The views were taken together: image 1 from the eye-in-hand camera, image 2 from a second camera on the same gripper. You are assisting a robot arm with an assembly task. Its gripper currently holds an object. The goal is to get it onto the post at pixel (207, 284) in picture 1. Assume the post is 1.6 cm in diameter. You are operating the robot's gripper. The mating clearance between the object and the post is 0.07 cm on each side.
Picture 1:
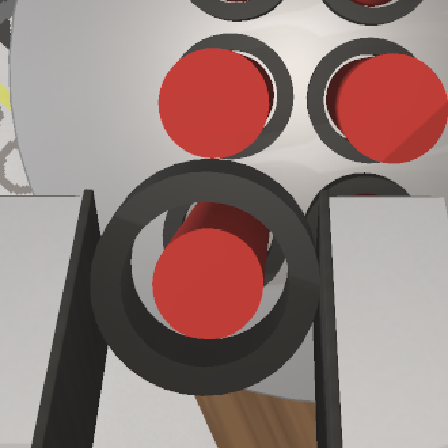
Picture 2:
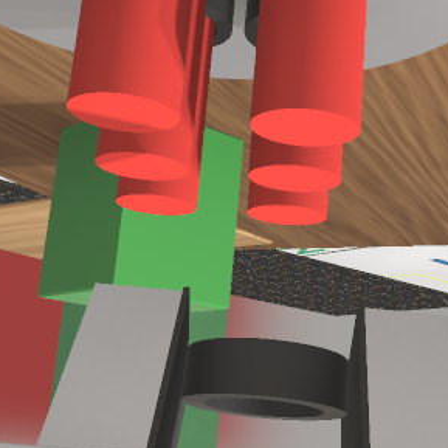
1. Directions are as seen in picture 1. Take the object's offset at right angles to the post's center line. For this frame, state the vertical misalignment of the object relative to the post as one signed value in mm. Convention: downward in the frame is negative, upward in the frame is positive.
+9.4 mm
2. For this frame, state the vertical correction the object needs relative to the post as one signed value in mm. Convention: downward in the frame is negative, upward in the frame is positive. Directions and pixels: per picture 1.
-9.4 mm
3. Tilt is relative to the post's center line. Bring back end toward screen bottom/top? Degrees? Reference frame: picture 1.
Toward screen top, 5°
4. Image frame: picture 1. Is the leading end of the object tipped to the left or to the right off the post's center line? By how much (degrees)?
Left, 1°
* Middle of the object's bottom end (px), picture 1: (210, 263)
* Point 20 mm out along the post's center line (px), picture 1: (193, 321)
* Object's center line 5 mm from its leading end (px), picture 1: (207, 277)
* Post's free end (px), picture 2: (305, 128)
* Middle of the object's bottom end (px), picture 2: (268, 355)
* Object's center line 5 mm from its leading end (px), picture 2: (265, 390)
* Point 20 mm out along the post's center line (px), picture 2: (295, 265)
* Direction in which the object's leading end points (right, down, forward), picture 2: [0.08, -0.93, 0.37]
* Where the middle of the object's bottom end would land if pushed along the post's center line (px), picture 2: (283, 147)
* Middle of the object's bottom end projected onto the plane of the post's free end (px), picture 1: (228, 218)
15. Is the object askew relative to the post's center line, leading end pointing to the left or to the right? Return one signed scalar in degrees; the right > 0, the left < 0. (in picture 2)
1
